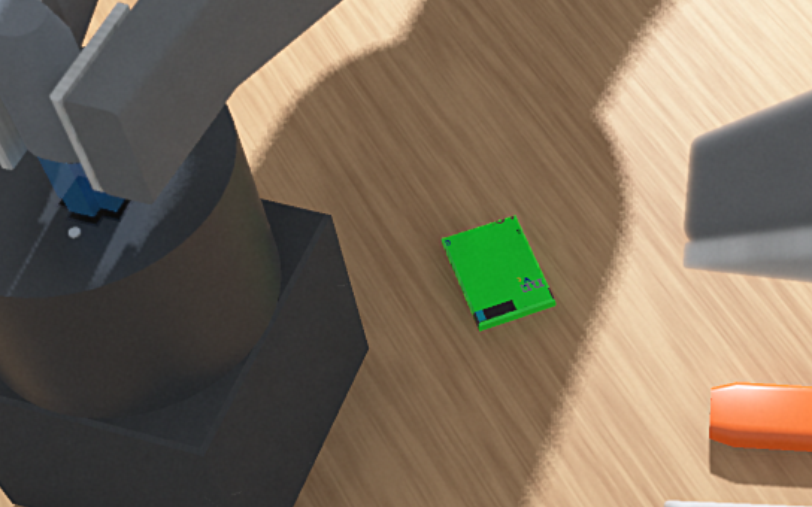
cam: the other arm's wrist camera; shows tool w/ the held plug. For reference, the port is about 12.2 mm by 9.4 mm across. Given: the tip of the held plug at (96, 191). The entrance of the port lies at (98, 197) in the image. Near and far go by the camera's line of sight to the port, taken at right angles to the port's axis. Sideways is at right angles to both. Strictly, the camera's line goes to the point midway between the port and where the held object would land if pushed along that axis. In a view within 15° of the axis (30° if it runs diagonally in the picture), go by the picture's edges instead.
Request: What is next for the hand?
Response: It's lined up and straight, so guide it straight in.
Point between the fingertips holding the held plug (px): (29, 135)
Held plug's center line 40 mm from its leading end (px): (20, 32)
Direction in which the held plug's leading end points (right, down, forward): [-0.01, 0.58, 0.81]
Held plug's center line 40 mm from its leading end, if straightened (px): (20, 33)
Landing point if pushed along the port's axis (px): (98, 196)
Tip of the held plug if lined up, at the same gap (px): (96, 193)
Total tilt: 0°
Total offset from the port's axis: 0.0003 m
